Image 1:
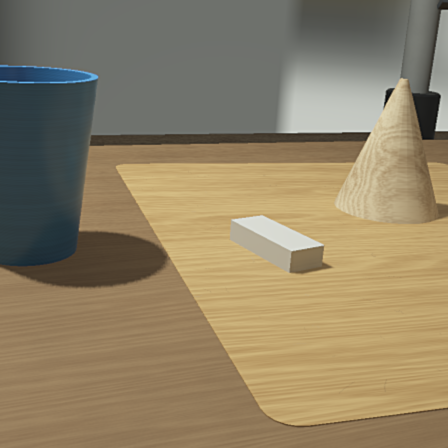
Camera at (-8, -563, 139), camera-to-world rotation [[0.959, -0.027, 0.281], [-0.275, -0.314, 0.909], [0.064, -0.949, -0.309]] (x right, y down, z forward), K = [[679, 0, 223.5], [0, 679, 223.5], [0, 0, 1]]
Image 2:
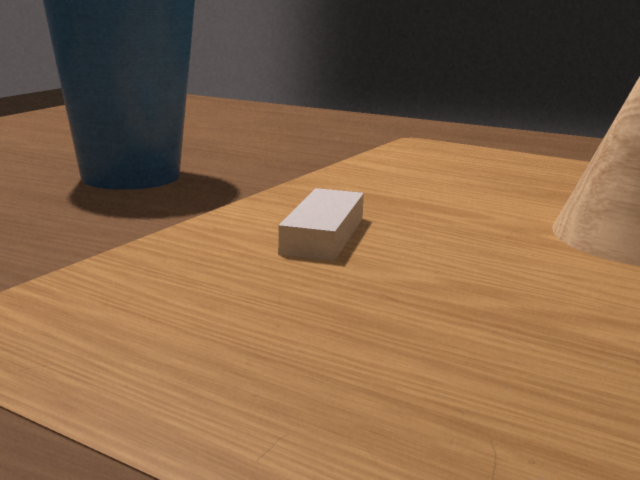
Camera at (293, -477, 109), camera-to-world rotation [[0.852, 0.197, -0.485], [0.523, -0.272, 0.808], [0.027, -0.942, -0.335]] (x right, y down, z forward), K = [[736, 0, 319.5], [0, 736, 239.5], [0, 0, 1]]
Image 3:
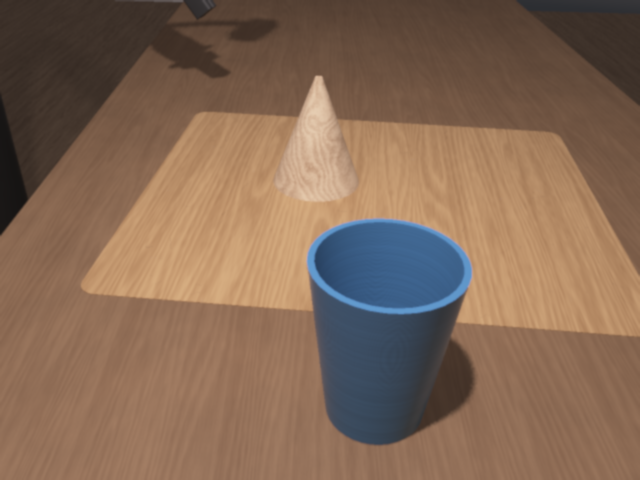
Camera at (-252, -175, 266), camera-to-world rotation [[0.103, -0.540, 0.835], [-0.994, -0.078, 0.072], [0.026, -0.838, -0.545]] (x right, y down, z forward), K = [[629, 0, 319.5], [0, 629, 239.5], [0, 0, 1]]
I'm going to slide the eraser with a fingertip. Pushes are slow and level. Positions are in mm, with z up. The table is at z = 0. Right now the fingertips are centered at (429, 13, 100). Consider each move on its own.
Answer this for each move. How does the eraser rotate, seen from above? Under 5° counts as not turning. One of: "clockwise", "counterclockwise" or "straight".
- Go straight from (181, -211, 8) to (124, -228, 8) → clockwise
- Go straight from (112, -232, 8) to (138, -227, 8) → counterclockwise
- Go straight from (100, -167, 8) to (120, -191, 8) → straight
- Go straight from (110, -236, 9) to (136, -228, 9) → counterclockwise
